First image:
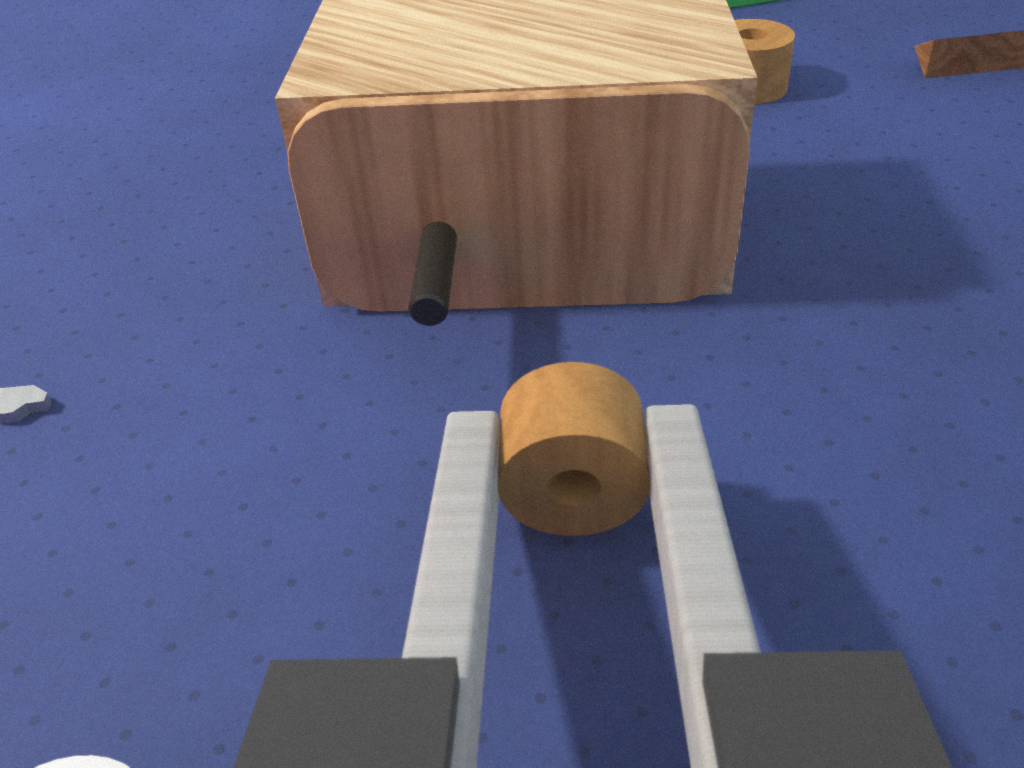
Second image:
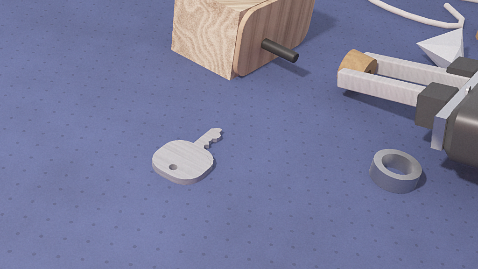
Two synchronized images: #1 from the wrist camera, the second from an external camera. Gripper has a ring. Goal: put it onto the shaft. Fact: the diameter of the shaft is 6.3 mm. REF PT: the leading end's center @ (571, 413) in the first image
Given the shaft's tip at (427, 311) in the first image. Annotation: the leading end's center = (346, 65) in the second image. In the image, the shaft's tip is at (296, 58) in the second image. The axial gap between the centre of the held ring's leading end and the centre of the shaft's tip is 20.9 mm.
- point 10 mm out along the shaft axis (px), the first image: (421, 352)
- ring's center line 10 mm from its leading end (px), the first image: (572, 465)
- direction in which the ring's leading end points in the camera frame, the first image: [0.02, -0.68, 0.73]
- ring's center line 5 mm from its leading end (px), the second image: (353, 68)
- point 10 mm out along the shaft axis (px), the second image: (311, 65)
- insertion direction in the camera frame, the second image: [-0.79, -0.45, 0.43]
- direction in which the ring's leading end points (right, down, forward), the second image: [-0.78, -0.47, 0.41]
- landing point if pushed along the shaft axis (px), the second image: (315, 50)
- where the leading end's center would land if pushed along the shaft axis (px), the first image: (568, 323)
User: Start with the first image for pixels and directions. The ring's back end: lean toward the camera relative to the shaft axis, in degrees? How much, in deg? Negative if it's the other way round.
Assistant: -1
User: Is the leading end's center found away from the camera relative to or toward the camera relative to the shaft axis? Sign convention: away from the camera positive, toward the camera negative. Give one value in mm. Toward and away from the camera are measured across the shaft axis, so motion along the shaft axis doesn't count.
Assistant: 0.7
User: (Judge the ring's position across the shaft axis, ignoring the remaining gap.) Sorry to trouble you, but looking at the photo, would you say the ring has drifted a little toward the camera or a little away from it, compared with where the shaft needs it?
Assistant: away
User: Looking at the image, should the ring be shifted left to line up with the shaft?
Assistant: Yes
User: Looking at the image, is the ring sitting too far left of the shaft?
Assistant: No
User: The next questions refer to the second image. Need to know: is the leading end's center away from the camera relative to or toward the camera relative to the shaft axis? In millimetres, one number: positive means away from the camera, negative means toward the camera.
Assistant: 20.8
